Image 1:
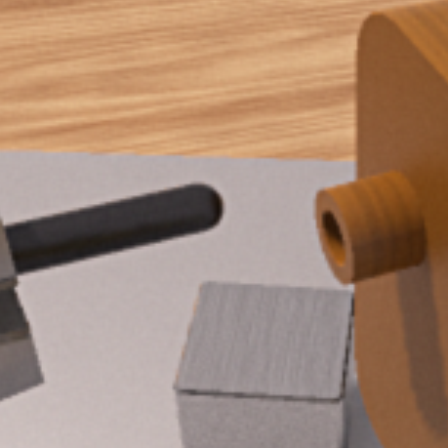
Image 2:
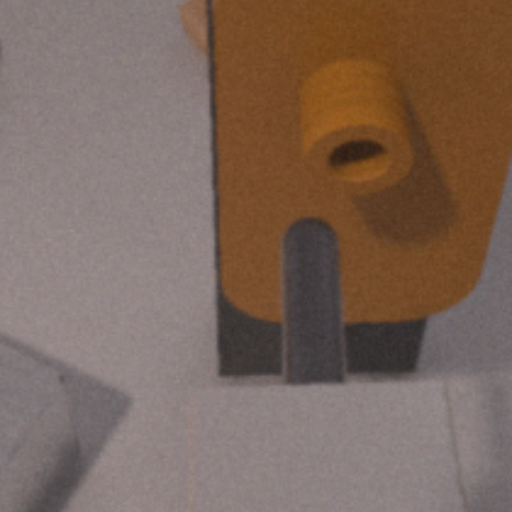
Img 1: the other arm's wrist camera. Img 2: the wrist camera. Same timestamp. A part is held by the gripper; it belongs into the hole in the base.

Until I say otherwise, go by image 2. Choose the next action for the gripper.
Move the part 0.0055 m right and 0.0048 m farther from the camera. Then push it straight in.
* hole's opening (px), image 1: [333, 237]
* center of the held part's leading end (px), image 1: [222, 202]
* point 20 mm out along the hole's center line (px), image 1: [167, 282]
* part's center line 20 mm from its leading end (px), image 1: [45, 242]
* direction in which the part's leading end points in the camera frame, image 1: [0.91, -0.27, 0.32]
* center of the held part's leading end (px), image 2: [308, 222]
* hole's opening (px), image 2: [358, 161]
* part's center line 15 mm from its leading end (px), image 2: [314, 356]
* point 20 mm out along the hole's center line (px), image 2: [375, 323]
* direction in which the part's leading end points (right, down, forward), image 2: [0.04, -0.79, 0.61]
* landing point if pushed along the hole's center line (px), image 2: [302, 135]
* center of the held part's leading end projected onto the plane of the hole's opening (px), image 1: [312, 180]
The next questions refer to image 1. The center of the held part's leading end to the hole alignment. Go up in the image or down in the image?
down
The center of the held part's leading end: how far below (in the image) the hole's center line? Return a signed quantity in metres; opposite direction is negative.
-0.0070
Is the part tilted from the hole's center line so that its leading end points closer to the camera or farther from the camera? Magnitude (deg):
closer, 1°
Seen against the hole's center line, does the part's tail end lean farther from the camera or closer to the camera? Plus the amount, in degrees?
farther, 1°
